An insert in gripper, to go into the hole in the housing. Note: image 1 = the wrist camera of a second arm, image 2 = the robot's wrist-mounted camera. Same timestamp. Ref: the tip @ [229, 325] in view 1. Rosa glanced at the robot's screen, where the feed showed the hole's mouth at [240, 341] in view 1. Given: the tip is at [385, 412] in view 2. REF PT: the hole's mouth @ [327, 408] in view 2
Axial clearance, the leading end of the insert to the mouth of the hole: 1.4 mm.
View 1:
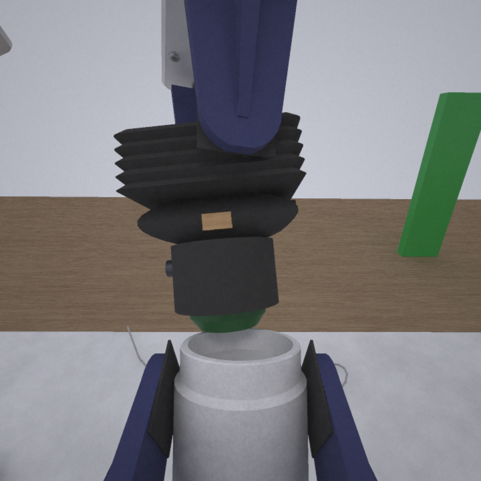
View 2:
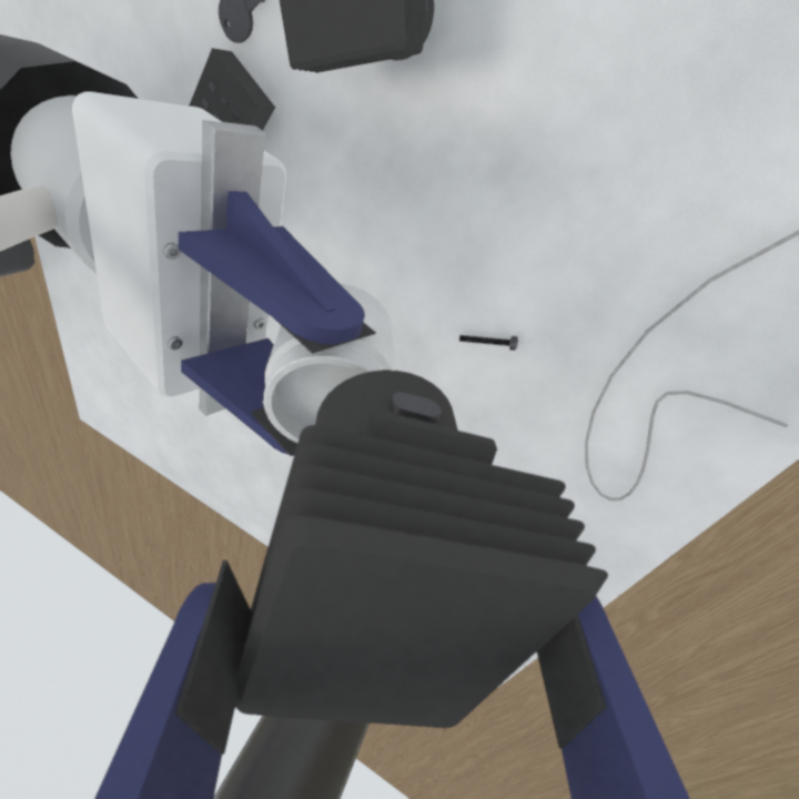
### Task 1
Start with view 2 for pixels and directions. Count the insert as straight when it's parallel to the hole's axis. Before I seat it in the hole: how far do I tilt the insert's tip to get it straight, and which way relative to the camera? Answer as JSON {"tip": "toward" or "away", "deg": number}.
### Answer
{"tip": "toward", "deg": 5}
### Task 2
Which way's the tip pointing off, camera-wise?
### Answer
Away from the camera.
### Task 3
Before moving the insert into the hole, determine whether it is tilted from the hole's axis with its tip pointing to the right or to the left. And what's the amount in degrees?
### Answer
Left, 1°
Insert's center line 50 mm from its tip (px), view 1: [218, 191]
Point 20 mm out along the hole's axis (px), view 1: [240, 275]
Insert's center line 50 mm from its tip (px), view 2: [391, 570]
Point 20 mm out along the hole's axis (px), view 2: [320, 461]
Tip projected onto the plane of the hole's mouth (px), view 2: [385, 409]
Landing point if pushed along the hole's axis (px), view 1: [229, 328]
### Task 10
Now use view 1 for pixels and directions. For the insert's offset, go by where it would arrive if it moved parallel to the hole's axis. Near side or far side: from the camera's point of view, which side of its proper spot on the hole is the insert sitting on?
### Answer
Far side
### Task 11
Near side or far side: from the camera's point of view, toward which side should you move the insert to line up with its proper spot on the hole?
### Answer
Near side
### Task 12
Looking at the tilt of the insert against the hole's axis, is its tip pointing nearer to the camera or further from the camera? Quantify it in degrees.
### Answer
0°
